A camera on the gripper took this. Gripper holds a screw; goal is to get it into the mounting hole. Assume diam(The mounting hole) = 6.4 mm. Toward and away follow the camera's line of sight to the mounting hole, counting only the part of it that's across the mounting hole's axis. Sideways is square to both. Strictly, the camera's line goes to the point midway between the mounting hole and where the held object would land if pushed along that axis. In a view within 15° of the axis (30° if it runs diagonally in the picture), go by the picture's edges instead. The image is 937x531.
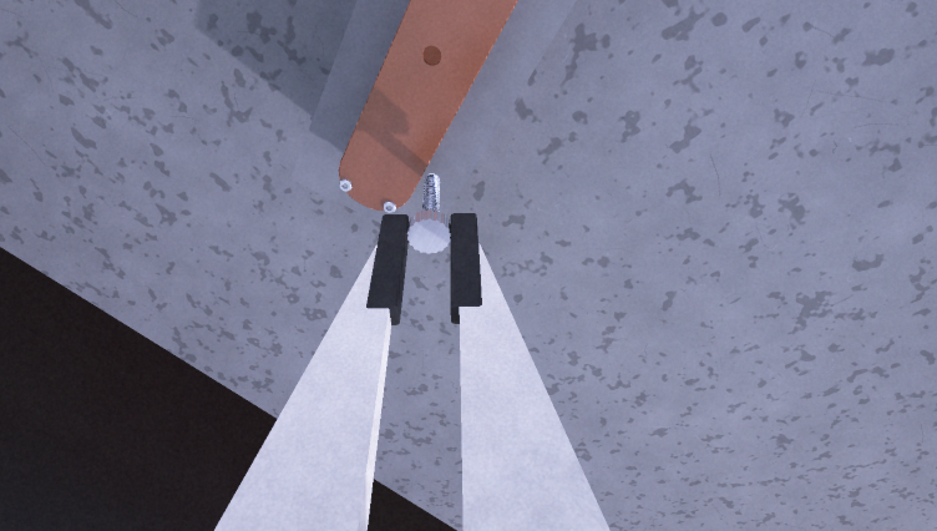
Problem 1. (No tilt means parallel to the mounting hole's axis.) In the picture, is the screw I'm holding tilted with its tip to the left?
Yes
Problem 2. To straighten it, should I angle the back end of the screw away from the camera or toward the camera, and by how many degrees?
Toward the camera, 3 degrees
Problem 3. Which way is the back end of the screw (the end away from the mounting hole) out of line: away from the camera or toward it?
Away from the camera
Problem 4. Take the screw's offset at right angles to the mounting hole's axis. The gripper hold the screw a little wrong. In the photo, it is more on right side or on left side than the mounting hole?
Right side
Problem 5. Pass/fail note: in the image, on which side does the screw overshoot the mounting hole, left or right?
Right
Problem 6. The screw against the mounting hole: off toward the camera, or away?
away
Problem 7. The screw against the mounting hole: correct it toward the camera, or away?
toward the camera
